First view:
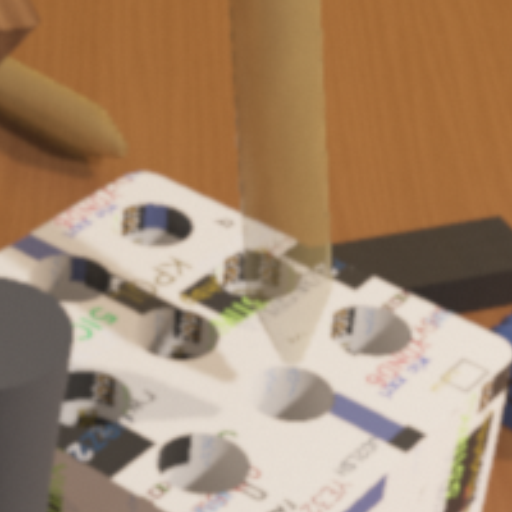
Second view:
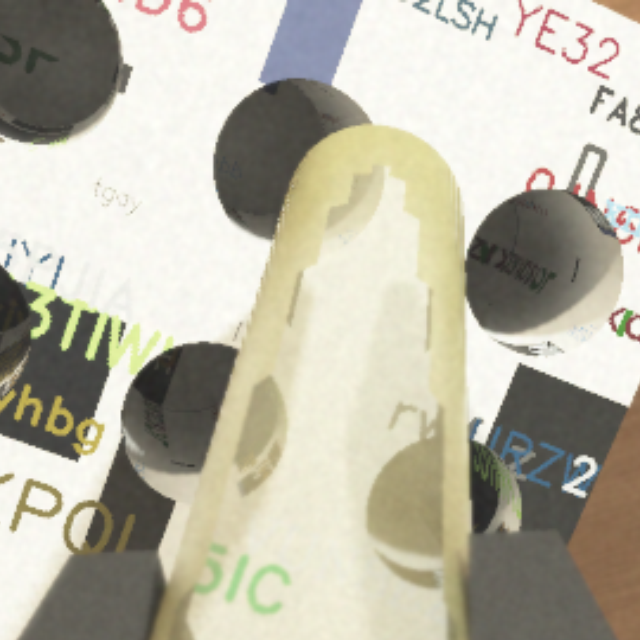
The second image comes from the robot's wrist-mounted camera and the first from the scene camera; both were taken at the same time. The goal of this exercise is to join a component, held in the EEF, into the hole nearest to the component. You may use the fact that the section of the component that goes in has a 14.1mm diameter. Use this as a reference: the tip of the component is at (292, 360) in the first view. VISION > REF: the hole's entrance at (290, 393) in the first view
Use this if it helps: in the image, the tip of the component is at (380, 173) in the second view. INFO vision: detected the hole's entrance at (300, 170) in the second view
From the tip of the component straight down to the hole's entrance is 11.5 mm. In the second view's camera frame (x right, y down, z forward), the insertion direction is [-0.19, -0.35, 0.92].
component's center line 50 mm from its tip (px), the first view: (277, 72)
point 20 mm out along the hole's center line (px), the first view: (302, 299)
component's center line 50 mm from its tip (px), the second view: (350, 391)
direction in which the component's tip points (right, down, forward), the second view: [0.00, -0.52, 0.85]
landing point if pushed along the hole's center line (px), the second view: (362, 165)
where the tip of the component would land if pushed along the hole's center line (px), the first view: (285, 413)
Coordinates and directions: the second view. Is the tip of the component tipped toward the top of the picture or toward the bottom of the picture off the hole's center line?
up
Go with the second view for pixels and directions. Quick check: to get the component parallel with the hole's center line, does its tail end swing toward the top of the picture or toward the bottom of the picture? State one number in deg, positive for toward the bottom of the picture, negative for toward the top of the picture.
-11
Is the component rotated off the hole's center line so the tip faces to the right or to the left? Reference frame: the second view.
right
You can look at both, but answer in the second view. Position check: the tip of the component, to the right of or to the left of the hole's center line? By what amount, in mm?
right, 5.7 mm
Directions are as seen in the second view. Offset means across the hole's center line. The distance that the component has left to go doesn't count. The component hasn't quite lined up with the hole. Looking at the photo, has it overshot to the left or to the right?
It has overshot to the right.
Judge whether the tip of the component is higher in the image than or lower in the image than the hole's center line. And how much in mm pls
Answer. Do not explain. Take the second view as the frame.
higher, 0.3 mm
